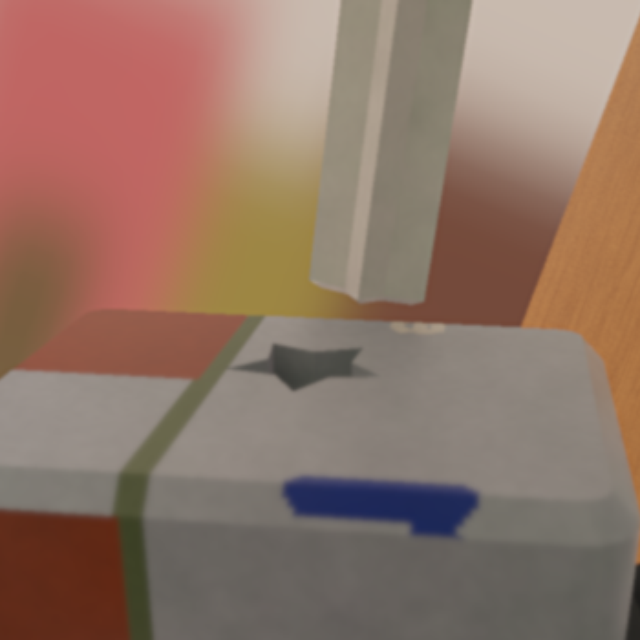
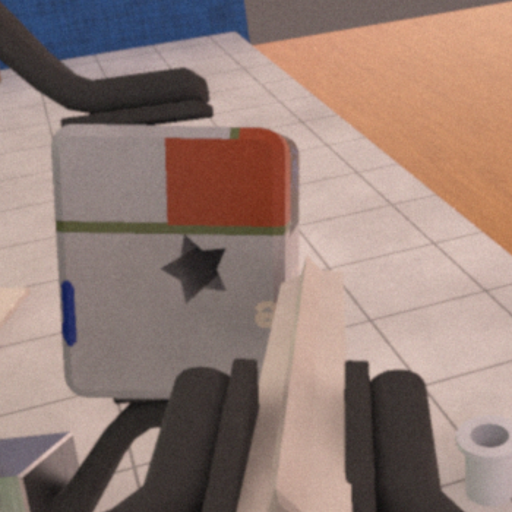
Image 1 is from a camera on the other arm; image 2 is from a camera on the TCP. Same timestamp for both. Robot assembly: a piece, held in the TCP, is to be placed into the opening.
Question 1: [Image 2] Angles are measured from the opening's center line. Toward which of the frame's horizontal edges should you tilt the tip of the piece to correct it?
Toward the bottom edge
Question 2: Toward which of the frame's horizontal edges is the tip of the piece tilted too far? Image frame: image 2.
Toward the top edge
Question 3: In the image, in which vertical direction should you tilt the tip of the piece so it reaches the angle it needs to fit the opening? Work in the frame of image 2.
Down
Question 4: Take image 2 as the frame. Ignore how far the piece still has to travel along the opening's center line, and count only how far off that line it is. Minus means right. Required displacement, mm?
18 mm
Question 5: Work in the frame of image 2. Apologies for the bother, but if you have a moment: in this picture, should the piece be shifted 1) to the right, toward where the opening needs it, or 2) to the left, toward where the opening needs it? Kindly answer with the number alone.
2
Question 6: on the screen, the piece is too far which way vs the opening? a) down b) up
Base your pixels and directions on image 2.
a
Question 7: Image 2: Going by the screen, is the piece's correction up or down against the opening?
The correction is up on the screen.
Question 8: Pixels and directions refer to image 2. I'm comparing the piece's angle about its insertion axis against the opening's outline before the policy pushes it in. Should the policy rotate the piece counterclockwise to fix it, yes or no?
Yes.
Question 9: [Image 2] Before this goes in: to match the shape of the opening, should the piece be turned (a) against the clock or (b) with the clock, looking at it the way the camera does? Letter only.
a
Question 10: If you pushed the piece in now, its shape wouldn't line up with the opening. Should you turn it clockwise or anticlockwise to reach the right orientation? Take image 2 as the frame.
Turn it anticlockwise.
